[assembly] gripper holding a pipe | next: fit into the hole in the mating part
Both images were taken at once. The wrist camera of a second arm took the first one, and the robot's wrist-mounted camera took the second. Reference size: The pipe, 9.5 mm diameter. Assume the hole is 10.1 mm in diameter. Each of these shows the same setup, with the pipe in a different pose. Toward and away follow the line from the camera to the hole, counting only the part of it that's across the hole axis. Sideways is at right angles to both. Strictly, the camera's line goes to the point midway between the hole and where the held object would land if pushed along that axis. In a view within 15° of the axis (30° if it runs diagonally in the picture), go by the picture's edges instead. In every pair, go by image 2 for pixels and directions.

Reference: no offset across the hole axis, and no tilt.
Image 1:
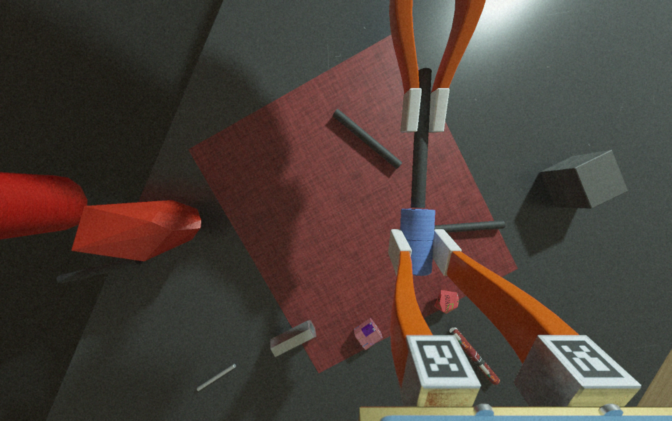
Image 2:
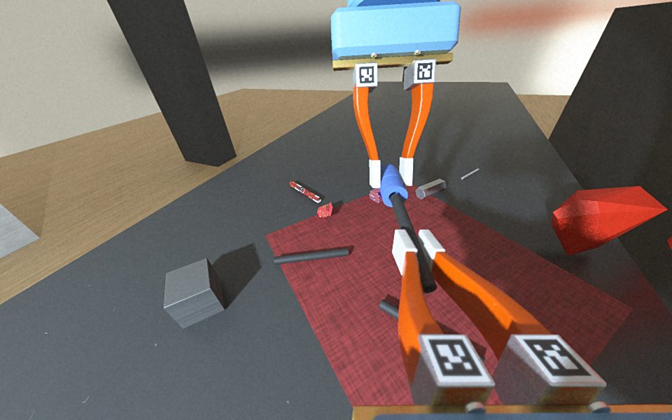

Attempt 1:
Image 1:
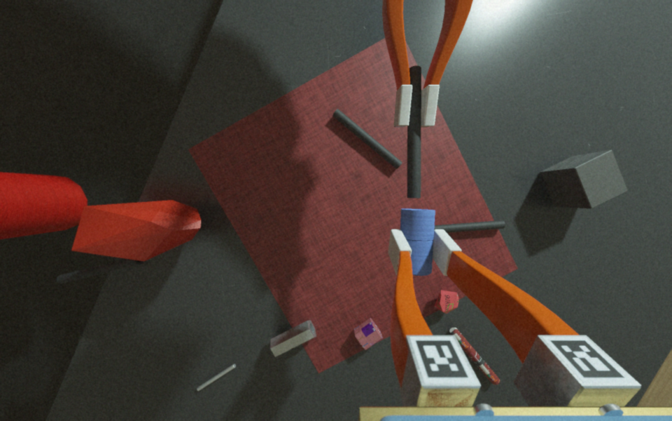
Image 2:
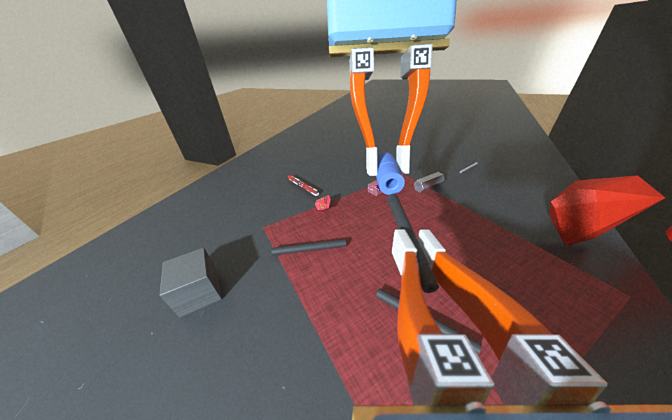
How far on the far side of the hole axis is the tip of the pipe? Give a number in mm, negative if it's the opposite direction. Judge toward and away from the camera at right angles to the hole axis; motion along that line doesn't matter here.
8.6
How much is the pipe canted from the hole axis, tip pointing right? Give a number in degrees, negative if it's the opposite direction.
-2

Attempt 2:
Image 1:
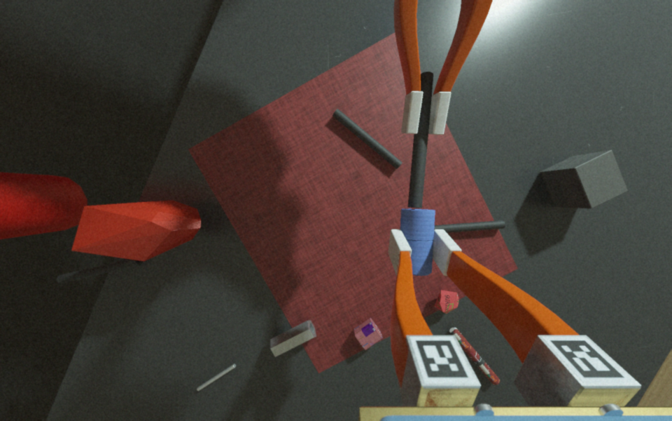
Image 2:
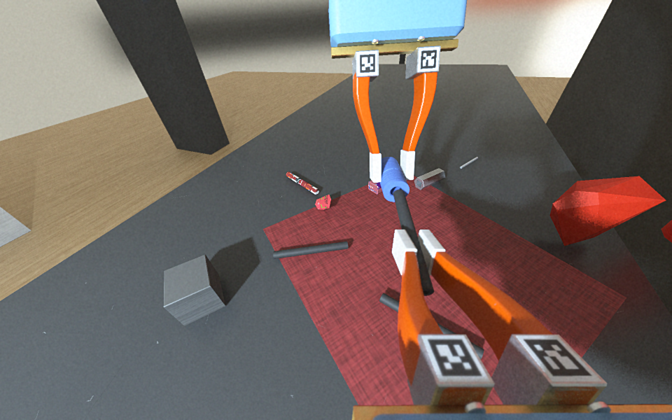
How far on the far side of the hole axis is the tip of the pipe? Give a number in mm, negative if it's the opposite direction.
1.6
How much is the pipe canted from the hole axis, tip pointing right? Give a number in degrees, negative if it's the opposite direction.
4

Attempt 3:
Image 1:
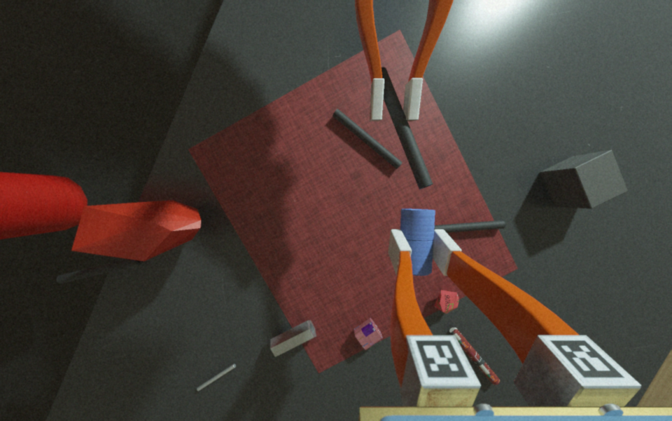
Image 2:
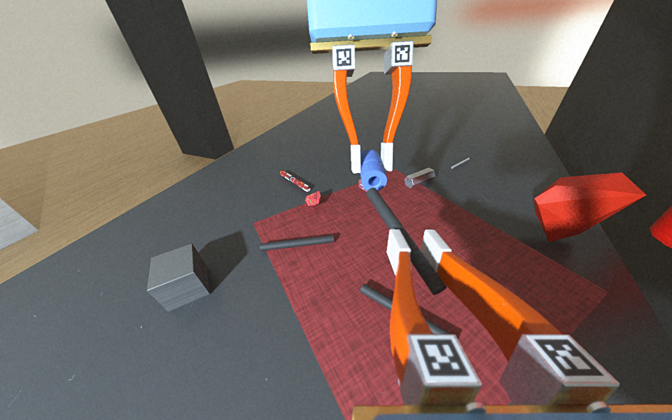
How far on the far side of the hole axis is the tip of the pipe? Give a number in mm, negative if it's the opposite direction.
-1.6
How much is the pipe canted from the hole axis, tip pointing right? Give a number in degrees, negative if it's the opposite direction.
-17

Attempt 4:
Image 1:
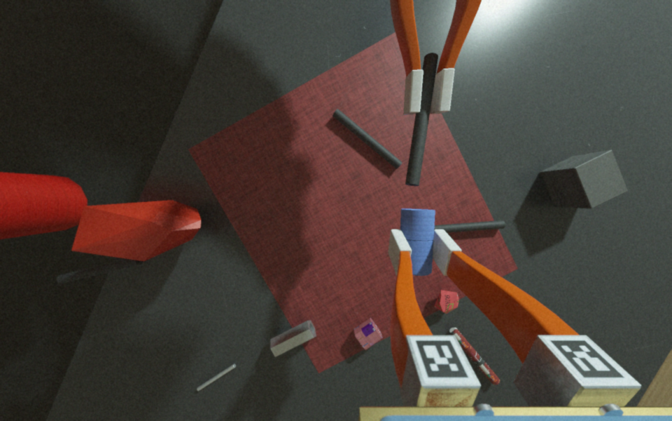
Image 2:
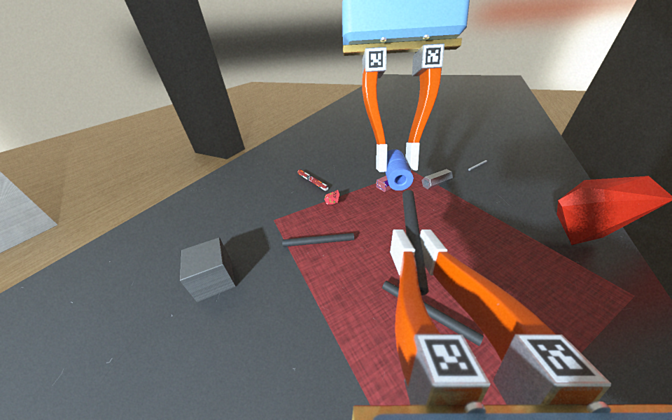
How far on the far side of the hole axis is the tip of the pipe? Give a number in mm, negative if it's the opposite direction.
4.7
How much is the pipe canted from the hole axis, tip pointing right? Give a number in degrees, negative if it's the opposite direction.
8

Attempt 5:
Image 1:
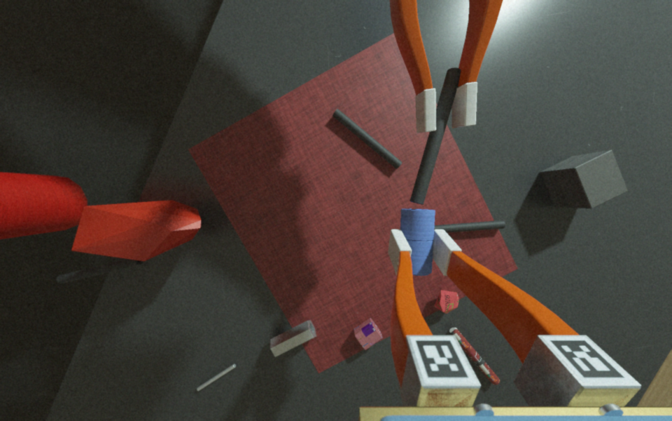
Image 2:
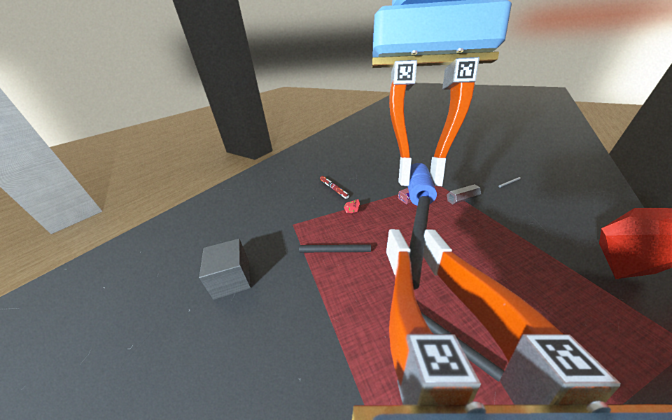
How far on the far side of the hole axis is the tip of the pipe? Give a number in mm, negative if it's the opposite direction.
1.7
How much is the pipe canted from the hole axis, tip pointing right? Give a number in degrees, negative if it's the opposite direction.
12
